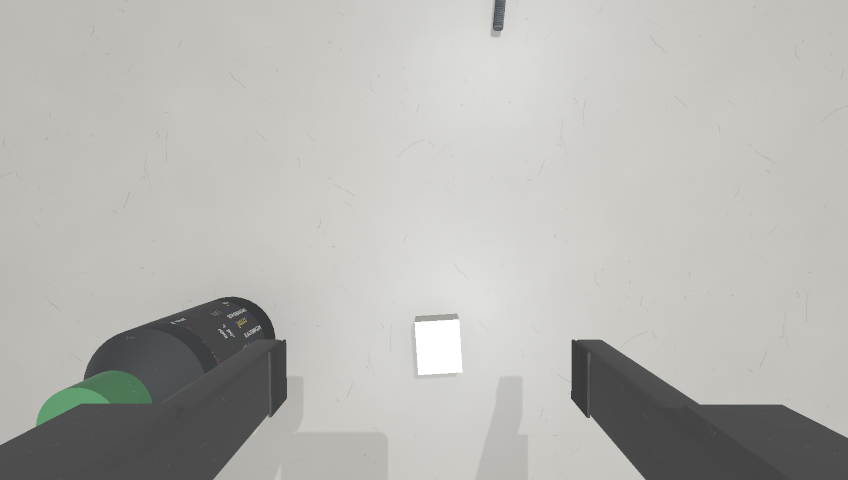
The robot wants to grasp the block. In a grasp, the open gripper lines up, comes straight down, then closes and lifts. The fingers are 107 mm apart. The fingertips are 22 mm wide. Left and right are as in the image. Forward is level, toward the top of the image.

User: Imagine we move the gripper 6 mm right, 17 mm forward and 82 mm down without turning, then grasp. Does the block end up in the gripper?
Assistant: No

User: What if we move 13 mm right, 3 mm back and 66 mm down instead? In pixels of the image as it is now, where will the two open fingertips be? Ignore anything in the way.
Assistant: (353, 332) and (553, 332)

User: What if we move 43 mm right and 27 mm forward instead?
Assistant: (399, 298) and (687, 298)
